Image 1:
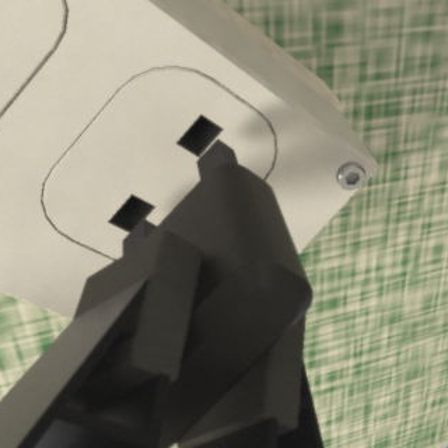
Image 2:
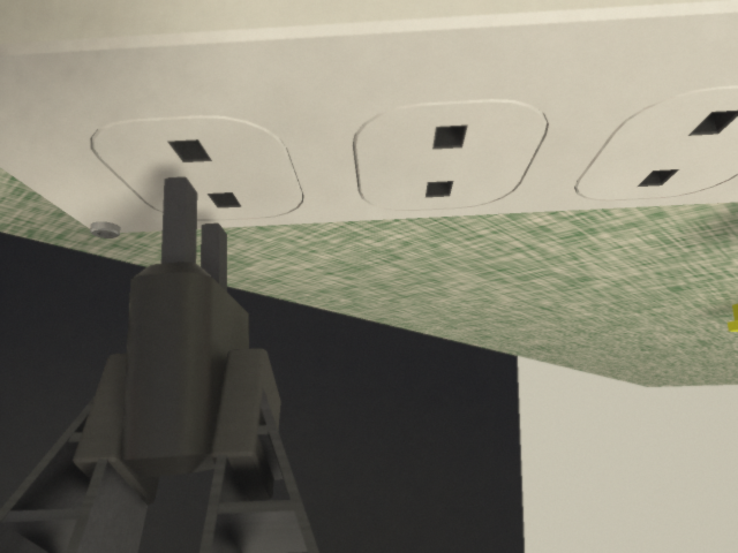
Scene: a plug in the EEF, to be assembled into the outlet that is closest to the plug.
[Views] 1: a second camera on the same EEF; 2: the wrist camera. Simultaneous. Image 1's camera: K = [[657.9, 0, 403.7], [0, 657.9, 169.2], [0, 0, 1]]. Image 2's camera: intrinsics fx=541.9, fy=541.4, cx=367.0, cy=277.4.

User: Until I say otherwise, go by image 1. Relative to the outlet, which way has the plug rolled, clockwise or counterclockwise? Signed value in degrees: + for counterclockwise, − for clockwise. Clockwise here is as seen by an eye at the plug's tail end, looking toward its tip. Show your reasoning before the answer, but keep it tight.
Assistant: Across its tip, its midline runs from x=131, y=243 to x=225, y=143
Matched to the outlet, that would run from x=133, y=244 to x=223, y=141
So it's rolled about 2° clockwise
=> -2

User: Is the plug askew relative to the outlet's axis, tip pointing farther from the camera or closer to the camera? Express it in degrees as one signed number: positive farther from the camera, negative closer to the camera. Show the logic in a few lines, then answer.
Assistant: If it were straight, the plug would be seen about 31° from end-on
It's seen about 30° from end-on
Its tail end leans 31 - 30 = 1° closer to the camera, so its tip points farther from the camera
=> 1

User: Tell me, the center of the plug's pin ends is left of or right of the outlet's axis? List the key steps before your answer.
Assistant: Tip at x=177, y=193, outlet at x=165, y=175
Gap along the axis ≈ 6.3 mm
Pushed straight in, it lands at x=174, y=178
Its miss has a component of 8.4 px right
Scale that way ≈ 5.16 px/mm
Offset = 8.4 / 5.16 = 1.6 mm
=> right

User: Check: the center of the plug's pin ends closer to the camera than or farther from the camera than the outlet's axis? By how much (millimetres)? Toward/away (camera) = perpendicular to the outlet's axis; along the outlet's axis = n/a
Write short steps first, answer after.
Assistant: Image 1: tip at x=177, y=193, outlet at x=165, y=175
Image 2: tip at x=199, y=207, outlet at x=209, y=178
Let g be the gap along the axis, d the offset away from image 1's camera, and s the offset to the right in image 1
s ≈ 1.6 mm
In image 1 it looks 4.0 mm out along the axis: 0.49 g + 0.87 d - 0.01 s = 4.0
In image 2 it looks 6.1 mm out along the axis: 0.9 g - 0.19 d + 0.4 s = 6.1
Solving: g = 6.3 mm, d = 1.1 mm
=> farther, 1.1 mm
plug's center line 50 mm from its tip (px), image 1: x=205, y=373
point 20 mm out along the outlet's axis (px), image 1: x=175, y=229
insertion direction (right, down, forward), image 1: [-0.38, -0.48, 0.79]
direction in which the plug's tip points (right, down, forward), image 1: [-0.35, -0.46, 0.81]
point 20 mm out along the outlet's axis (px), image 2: x=204, y=271
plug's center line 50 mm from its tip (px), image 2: x=194, y=467
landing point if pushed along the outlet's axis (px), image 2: x=201, y=179

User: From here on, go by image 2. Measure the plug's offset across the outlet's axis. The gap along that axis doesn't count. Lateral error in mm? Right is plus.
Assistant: -1.6 mm
